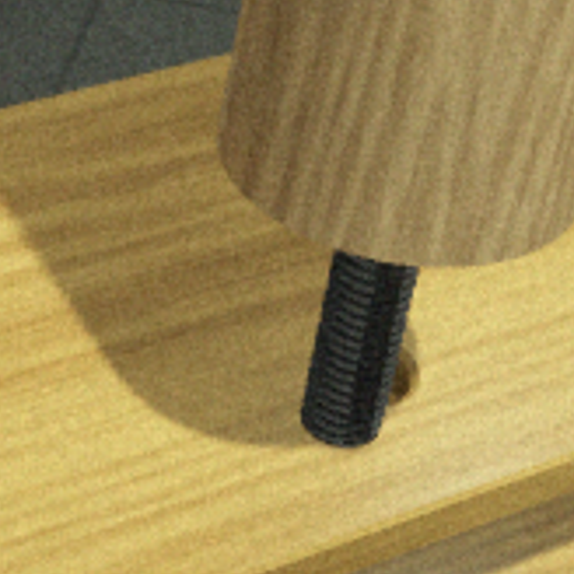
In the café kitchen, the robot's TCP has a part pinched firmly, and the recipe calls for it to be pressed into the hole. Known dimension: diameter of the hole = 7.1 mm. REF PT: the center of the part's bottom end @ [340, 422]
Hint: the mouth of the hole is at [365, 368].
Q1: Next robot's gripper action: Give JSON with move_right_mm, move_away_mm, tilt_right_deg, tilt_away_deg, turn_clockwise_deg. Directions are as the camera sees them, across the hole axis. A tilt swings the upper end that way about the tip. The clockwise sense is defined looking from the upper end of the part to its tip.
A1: {"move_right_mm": 0.9, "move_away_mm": 6.6, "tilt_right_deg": 0, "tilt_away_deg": -4, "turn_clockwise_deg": 0}
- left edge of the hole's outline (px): [317, 358]
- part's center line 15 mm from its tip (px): [377, 253]
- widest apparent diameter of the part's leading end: 81 px
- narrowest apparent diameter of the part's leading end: 51 px
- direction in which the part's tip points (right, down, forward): [-0.08, 0.78, 0.62]
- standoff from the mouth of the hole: 0 mm
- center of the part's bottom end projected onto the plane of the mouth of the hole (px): [339, 425]
